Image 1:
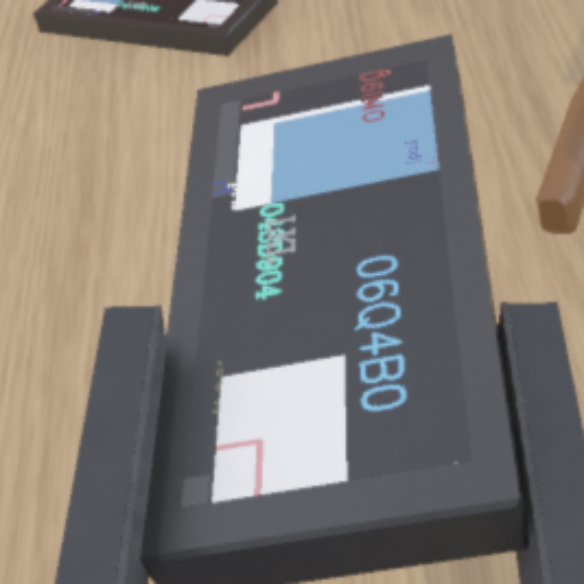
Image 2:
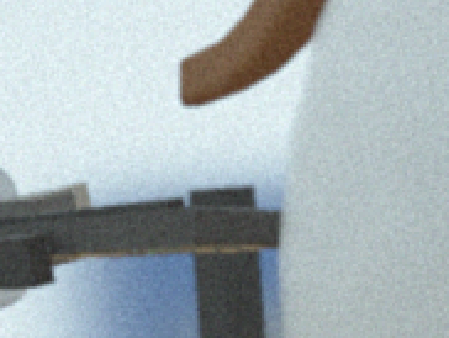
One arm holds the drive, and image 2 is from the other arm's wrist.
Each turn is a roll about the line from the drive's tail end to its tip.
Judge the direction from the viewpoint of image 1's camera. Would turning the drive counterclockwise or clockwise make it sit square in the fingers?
clockwise

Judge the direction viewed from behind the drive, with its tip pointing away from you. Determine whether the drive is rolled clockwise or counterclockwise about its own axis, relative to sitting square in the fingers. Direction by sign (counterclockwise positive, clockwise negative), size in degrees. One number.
13

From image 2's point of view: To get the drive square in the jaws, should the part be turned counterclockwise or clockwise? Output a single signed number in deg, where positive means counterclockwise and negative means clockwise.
13
